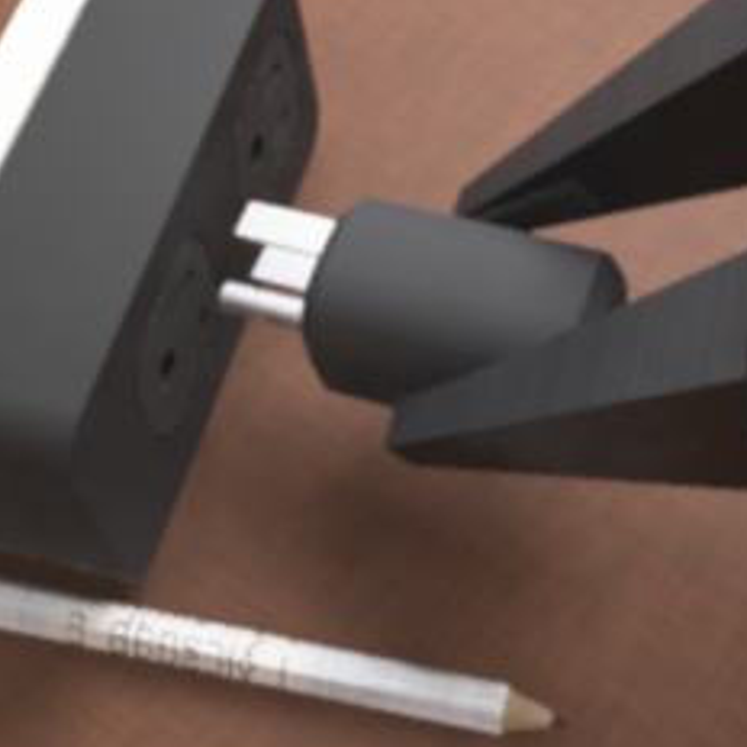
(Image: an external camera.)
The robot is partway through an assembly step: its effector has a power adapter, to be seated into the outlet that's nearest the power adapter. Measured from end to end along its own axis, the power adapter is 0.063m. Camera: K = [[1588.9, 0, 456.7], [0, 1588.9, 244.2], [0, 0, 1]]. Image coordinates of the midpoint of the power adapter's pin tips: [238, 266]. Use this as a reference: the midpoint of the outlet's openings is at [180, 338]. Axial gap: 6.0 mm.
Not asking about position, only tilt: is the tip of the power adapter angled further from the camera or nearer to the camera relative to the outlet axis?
Further
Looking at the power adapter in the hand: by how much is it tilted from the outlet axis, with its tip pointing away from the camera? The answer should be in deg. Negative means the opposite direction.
5.0
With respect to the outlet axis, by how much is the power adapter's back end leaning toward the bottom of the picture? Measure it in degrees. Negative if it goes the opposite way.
2.3
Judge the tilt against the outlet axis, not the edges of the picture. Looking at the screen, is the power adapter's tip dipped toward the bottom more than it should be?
No
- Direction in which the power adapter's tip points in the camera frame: [-0.94, -0.22, 0.27]
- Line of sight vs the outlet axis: 70.6°
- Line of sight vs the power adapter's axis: 67.0°
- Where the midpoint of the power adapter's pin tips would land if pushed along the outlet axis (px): [204, 259]
